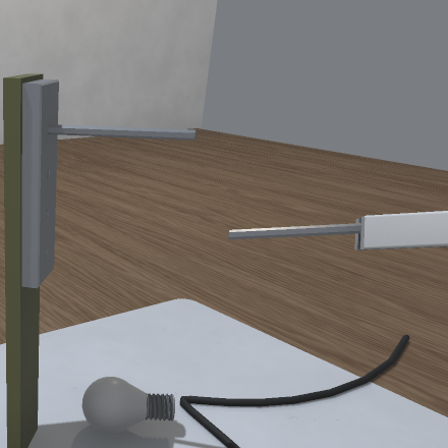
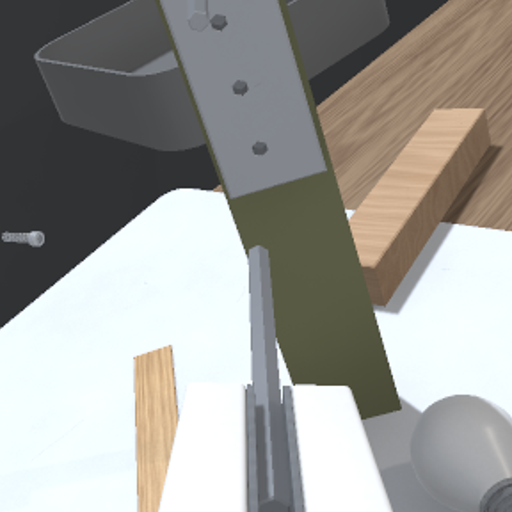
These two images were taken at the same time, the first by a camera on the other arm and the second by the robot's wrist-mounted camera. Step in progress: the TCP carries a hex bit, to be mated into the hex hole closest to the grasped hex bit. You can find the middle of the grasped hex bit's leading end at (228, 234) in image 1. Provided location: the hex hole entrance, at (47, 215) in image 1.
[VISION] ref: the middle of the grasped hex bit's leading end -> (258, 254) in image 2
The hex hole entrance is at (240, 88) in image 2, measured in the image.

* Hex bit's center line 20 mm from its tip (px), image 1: (287, 232)
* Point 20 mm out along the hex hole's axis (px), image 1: (95, 218)
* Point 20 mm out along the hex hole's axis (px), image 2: (245, 121)
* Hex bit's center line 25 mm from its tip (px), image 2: (262, 332)
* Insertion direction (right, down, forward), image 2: [-0.03, -0.45, 0.89]
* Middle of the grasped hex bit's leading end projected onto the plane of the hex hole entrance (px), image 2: (235, 96)
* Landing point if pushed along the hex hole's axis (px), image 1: (46, 219)

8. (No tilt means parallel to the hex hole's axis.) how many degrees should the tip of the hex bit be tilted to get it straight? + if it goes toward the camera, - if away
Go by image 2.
+8°

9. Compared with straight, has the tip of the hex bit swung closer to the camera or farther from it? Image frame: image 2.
farther

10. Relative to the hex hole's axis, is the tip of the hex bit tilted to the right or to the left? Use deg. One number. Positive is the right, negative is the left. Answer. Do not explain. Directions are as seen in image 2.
2

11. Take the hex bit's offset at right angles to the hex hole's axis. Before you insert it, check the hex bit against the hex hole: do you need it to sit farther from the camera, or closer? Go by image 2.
Closer

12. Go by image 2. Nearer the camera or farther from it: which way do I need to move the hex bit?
Nearer the camera.

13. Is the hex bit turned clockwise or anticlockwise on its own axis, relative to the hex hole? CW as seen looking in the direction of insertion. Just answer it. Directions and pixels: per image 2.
Clockwise

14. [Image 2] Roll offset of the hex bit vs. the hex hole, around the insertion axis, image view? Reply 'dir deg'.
cw 19
